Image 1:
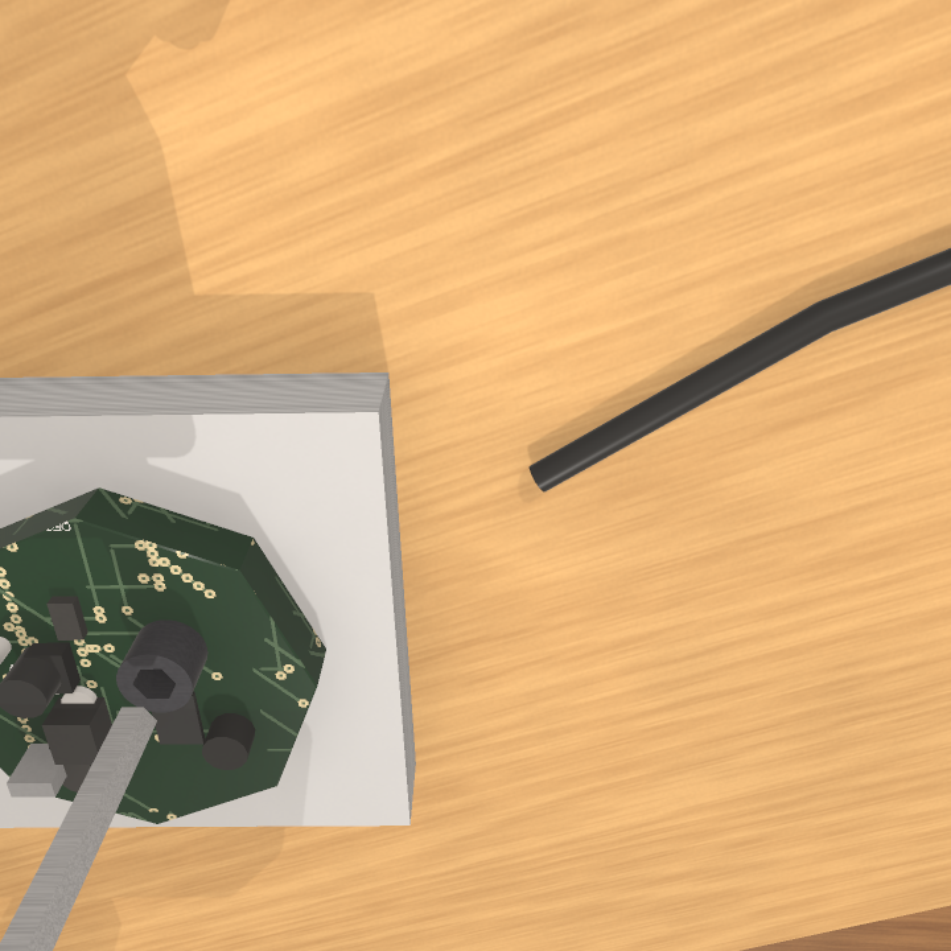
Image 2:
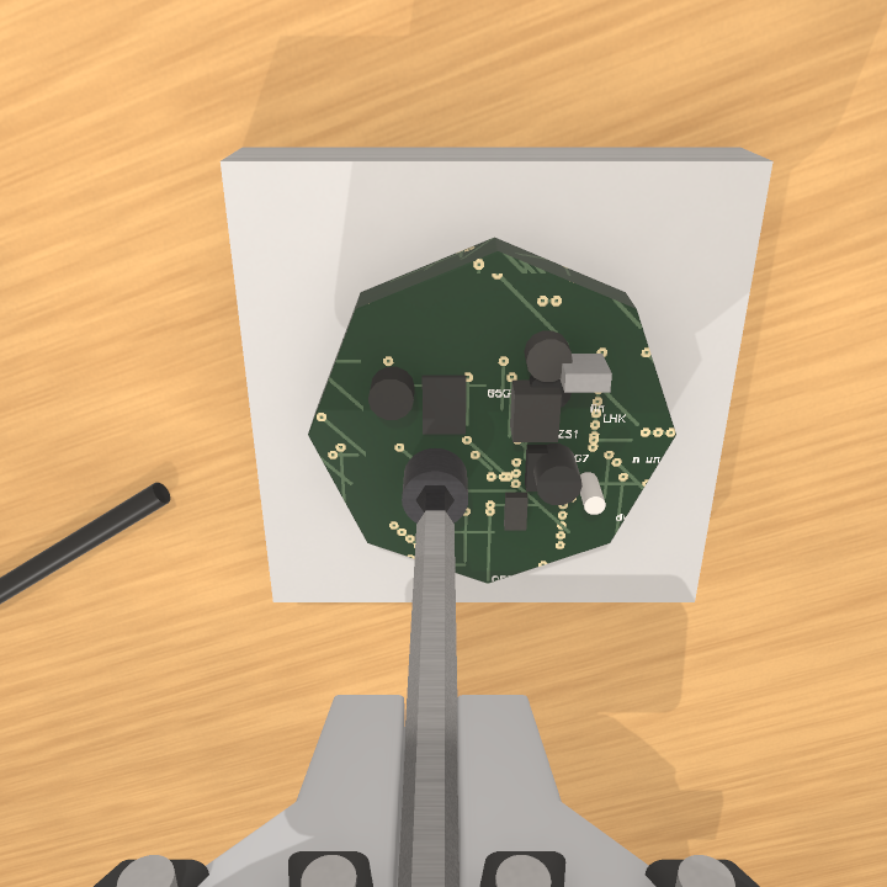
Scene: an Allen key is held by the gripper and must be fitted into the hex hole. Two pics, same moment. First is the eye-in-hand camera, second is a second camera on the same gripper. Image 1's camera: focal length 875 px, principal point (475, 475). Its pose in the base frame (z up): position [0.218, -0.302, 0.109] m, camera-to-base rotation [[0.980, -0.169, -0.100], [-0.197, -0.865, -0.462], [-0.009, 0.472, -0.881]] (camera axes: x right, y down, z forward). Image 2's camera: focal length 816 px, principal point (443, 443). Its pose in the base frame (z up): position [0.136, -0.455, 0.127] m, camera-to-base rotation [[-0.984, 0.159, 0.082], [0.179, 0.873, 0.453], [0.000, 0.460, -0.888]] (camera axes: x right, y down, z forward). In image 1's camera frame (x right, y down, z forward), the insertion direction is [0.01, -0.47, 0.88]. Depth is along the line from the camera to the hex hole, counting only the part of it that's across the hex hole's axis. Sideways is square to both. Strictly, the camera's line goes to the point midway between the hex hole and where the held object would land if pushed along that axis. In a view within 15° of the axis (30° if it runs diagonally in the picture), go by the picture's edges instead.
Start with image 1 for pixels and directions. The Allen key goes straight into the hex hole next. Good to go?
Yes. It's lined up and straight, so slide it straight in.
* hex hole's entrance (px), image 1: (154, 684)
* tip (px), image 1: (136, 719)
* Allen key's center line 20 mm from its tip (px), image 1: (81, 832)
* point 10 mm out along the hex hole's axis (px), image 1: (131, 731)
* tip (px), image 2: (435, 523)
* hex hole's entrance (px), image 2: (435, 500)
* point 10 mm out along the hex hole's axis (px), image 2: (434, 532)
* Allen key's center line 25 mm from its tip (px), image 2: (433, 621)
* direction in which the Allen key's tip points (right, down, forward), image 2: [0.00, -0.46, 0.89]
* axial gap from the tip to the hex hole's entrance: 7.4 mm
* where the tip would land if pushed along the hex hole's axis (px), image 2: (435, 499)
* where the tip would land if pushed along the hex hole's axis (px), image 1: (153, 684)
